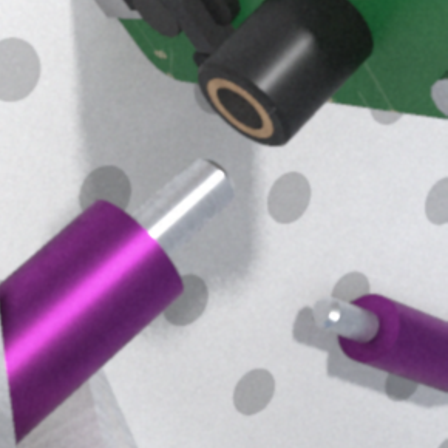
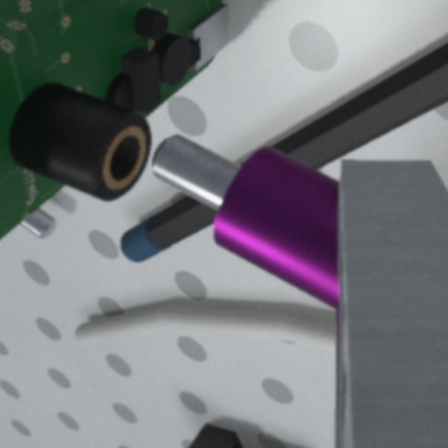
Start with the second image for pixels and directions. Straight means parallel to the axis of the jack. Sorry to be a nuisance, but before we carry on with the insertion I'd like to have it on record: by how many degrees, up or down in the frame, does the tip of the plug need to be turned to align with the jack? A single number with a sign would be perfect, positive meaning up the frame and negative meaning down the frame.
-6°
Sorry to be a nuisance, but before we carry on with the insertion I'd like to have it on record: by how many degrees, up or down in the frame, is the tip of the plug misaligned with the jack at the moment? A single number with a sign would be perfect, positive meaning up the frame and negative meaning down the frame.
+6°
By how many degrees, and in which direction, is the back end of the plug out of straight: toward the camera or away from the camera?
3°, away from the camera
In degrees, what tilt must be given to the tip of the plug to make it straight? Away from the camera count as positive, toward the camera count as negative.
+3°
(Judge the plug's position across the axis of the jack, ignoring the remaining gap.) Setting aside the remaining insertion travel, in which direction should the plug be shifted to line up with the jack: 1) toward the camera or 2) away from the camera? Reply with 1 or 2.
2
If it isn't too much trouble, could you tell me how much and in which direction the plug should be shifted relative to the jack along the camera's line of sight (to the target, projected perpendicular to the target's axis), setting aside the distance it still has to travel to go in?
3 mm away from the camera
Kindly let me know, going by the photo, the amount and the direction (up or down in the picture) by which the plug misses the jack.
Up, 2 mm
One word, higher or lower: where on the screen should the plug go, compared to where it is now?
lower
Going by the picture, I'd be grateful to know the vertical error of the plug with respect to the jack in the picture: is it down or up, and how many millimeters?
Up, 2 mm
